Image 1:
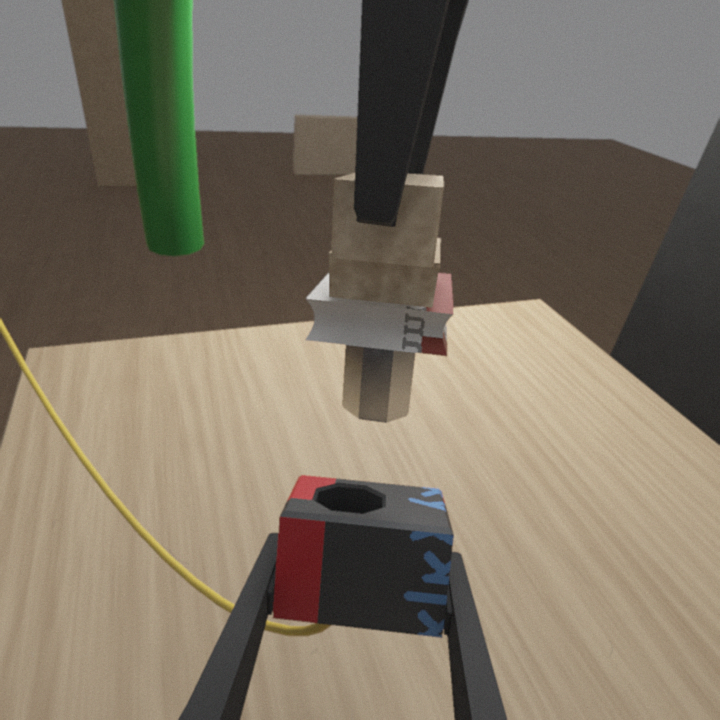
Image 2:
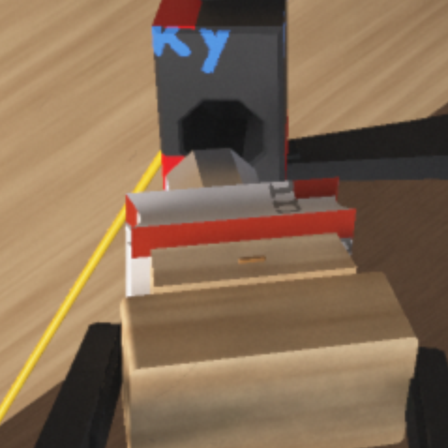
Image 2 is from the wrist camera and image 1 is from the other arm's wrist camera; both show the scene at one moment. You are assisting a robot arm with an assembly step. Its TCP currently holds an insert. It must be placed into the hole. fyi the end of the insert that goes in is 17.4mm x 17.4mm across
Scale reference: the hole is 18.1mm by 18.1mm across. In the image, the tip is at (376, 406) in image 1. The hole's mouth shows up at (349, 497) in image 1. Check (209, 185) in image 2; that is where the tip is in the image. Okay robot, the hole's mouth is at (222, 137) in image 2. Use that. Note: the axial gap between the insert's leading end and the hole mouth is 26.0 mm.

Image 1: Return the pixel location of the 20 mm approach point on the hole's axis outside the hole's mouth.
(355, 426)
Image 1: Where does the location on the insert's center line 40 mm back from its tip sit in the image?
(389, 255)
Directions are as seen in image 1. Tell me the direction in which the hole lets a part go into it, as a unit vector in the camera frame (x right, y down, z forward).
[-0.08, 0.99, 0.14]
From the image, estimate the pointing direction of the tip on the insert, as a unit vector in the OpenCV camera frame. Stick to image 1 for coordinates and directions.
[-0.06, 0.92, 0.39]
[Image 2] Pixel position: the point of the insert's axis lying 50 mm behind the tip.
(264, 370)
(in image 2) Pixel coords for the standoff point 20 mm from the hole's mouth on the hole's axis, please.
(213, 189)
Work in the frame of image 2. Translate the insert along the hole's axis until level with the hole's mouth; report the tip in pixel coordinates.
(221, 118)
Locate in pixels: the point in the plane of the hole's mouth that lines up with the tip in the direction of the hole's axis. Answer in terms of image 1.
(367, 498)
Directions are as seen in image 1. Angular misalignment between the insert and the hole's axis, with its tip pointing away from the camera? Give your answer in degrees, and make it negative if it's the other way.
15.3
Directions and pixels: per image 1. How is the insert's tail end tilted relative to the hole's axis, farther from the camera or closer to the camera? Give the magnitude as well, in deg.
closer, 15.3 deg
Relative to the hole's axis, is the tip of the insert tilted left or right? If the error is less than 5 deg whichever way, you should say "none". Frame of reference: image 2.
left
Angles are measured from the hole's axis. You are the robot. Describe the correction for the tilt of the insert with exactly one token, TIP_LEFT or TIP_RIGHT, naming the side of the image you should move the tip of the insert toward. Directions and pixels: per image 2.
TIP_RIGHT
